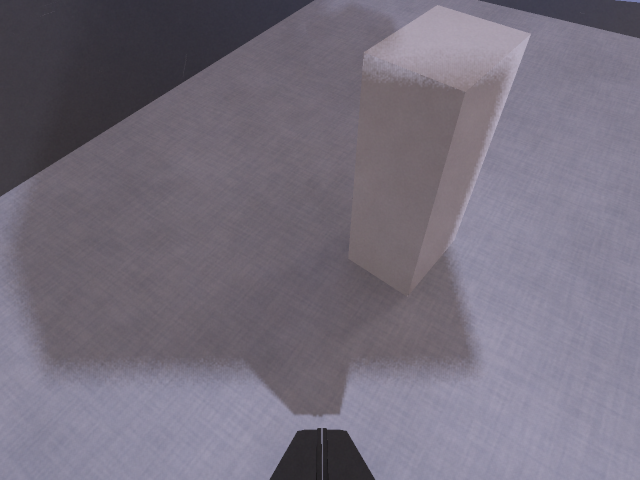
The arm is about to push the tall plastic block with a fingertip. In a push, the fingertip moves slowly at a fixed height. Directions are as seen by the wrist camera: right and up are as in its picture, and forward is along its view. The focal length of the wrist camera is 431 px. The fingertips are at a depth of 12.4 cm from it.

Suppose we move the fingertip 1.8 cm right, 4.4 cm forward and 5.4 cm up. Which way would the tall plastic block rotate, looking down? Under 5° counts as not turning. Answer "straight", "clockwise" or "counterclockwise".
clockwise

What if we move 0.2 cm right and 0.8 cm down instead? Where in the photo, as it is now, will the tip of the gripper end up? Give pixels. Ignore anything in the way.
[329, 464]

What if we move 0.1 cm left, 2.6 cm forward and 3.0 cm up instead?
[318, 317]

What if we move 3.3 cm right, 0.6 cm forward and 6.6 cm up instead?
[432, 208]

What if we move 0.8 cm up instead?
[322, 407]

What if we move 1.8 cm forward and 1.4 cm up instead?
[322, 369]
